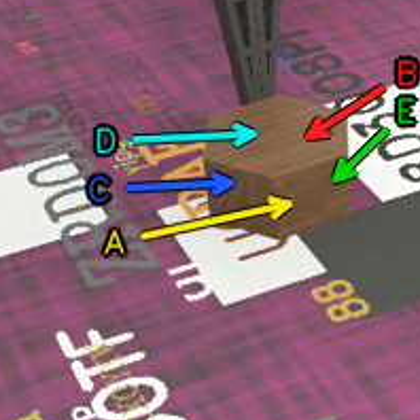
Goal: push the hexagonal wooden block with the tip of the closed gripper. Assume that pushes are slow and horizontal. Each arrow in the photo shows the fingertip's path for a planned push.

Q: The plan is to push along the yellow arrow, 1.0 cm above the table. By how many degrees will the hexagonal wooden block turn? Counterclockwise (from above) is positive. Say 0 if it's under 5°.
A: 28

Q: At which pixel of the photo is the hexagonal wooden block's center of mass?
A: (279, 165)

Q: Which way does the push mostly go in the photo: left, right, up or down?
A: right
